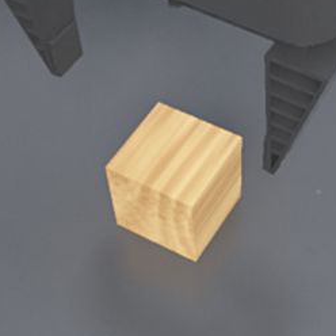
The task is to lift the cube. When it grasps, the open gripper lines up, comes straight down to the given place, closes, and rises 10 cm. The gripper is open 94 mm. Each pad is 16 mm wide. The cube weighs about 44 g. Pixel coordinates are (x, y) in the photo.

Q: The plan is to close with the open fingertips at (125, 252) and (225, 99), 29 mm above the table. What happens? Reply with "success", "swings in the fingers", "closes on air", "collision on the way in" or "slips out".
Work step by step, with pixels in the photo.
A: Way in: clear.
The fingers overlap it by 13 mm from their tips.
Width at the pads: 42 mm
Once gripped, the pads press on it head-on.
Weight: about 44 g
Center of mass: (177, 182), 1 mm horizontally from the middle of where it's gripped
The pads can hold that.
Answer: success
